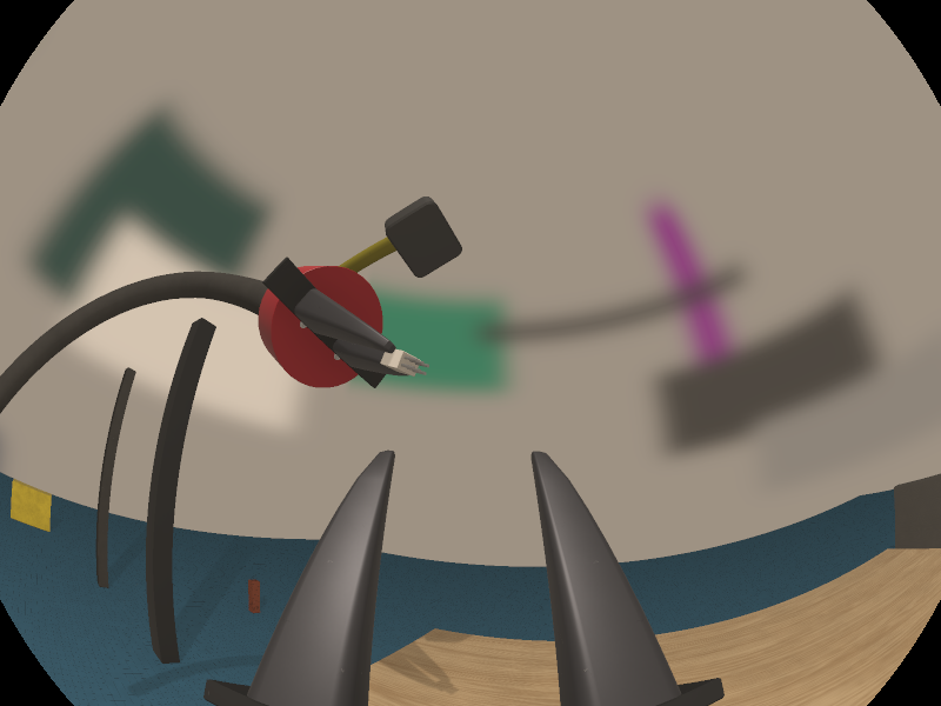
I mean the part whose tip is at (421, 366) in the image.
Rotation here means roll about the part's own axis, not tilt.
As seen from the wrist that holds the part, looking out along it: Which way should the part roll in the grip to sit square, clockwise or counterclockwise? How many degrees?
Counterclockwise, 16°
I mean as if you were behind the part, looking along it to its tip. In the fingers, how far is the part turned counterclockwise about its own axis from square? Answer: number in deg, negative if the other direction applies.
-16
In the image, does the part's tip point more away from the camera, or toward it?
Toward
